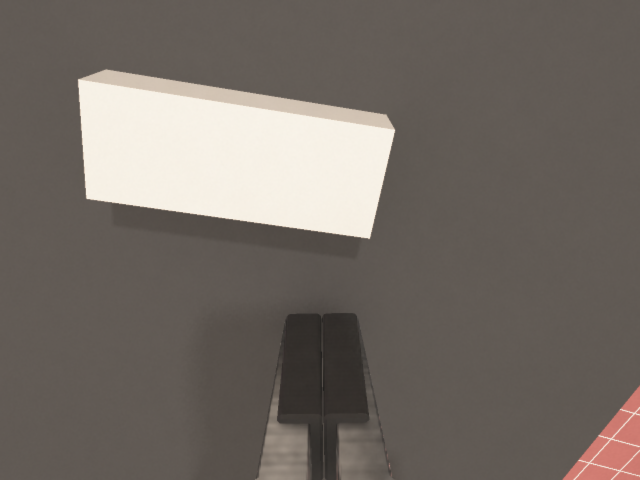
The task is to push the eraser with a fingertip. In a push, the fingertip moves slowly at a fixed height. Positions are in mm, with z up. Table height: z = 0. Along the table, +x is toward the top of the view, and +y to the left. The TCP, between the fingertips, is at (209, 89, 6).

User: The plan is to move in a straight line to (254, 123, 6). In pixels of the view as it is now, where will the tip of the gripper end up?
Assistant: (130, 141)

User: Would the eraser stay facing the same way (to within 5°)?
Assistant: No
